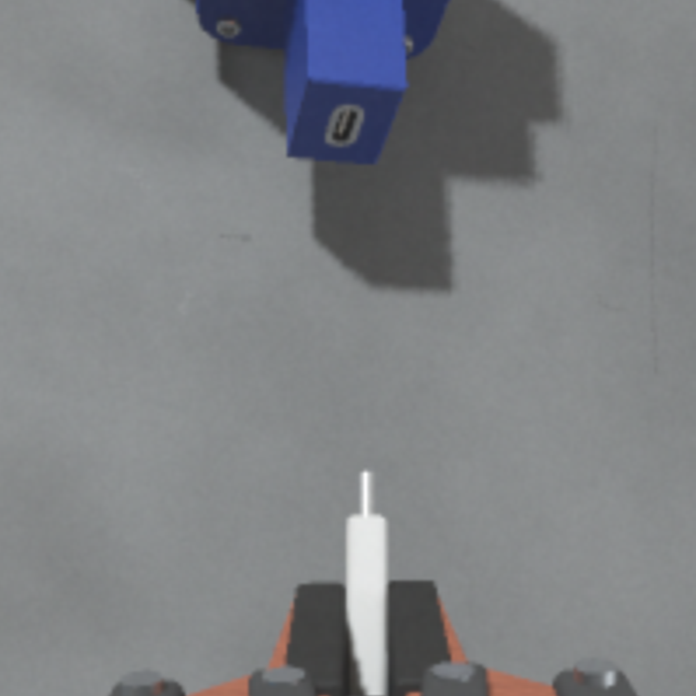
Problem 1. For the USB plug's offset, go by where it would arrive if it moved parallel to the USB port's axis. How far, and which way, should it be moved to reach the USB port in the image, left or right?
1.4 mm left

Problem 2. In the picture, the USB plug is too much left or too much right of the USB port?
Too much right

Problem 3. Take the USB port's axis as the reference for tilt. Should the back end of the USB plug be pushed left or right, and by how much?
Right, 2°

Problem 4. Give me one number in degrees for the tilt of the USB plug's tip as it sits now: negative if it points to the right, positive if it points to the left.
-2°

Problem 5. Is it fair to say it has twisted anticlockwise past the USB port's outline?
Yes

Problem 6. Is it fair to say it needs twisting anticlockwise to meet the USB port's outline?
No

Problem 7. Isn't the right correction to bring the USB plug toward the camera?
No
